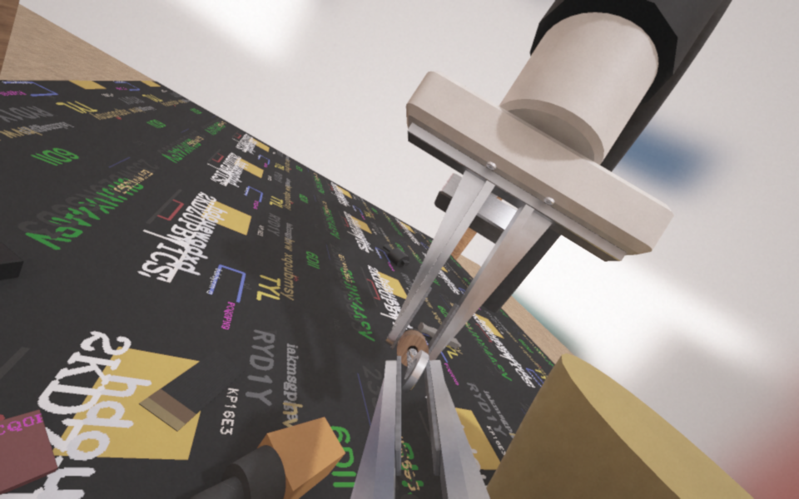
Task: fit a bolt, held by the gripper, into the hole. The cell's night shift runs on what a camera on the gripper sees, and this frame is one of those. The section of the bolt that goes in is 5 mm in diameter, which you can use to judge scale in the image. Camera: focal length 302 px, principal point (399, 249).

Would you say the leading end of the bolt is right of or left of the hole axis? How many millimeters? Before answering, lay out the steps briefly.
Tip at (412, 354), hole at (412, 351)
Gap along the axis ≈ 11.4 mm
Pushed straight in, it lands at (411, 348)
Its miss has a component of 1.3 px left
Scale that way ≈ 2.02 px/mm
Offset = 1.3 / 2.02 = 0.6 mm
So: Left, 0.6 mm
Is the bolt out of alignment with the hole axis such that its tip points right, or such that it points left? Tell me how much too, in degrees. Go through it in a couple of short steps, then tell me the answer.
Tip at (412, 354)
30 mm back along its center line: (414, 373)
If it were straight, that would be at (414, 373)
The difference has a component of 0.0 px right
At about 2.78 px/mm, that's 0.0 / 2.78 = 0.0 mm
Its tail end leans asin(0.0 / 30) = 0° that way
So: 0°
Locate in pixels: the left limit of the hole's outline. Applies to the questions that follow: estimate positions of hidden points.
(407, 351)
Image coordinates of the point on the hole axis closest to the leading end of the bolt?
(413, 356)
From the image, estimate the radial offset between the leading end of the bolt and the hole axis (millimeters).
1.3 mm
